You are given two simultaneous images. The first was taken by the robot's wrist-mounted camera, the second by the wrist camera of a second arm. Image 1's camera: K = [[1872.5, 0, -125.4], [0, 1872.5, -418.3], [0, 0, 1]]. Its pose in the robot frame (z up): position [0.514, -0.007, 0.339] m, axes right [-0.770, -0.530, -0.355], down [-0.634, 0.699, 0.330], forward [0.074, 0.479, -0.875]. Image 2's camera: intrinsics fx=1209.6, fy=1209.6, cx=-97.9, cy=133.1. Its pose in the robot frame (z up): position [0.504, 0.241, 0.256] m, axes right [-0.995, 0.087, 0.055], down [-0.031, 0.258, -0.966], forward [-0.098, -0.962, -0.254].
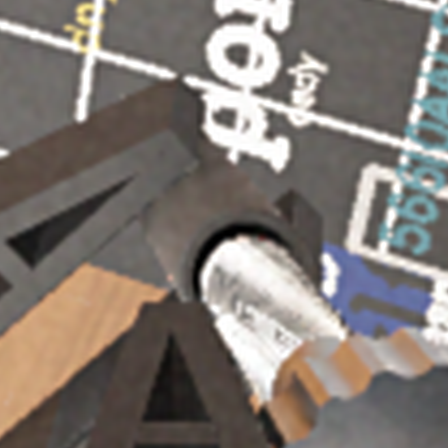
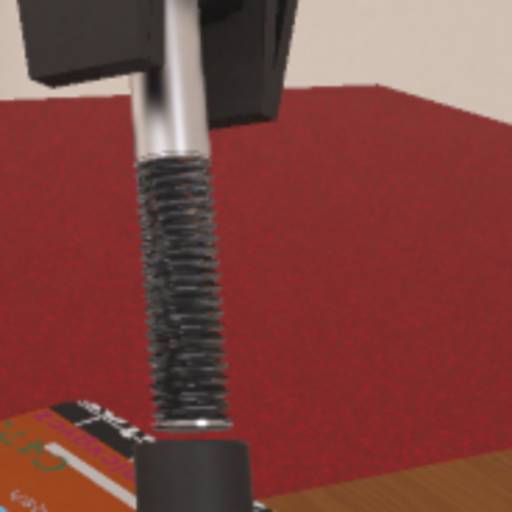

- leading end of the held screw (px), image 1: (251, 286)
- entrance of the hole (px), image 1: (246, 277)
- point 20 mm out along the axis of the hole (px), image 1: (288, 336)
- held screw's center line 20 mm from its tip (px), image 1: (293, 346)
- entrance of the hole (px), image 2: (190, 442)
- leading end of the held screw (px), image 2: (192, 429)
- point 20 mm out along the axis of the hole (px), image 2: (178, 279)
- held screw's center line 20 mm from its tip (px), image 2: (180, 267)
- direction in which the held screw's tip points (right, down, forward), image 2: [0.00, 0.95, -0.31]
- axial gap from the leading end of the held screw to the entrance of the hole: 1.6 mm
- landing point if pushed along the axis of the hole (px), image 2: (193, 442)
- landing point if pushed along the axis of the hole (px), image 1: (248, 282)

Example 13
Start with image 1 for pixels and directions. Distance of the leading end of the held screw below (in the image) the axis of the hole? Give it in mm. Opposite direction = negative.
0.4
